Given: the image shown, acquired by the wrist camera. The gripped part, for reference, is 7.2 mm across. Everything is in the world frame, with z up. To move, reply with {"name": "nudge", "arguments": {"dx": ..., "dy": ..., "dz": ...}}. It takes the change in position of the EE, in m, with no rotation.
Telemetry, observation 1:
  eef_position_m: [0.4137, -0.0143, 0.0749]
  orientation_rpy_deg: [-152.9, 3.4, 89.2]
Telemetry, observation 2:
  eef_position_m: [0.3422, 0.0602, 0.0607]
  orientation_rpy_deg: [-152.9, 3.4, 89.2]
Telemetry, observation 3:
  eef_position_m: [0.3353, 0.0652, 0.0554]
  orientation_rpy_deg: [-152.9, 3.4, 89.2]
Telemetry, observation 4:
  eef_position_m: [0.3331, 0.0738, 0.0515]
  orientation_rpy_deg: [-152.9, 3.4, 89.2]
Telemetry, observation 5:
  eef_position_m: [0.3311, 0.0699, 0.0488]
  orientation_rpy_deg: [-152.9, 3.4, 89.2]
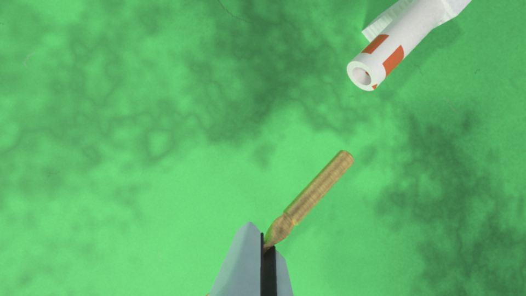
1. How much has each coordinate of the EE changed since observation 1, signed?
[-0.0826, 0.0842, -0.0261]

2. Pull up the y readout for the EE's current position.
0.0699

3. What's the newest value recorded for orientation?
[-152.9, 3.4, 89.2]

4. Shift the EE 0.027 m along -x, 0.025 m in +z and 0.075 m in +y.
{"name": "nudge", "arguments": {"dx": -0.0270, "dy": 0.0750, "dz": 0.0250}}
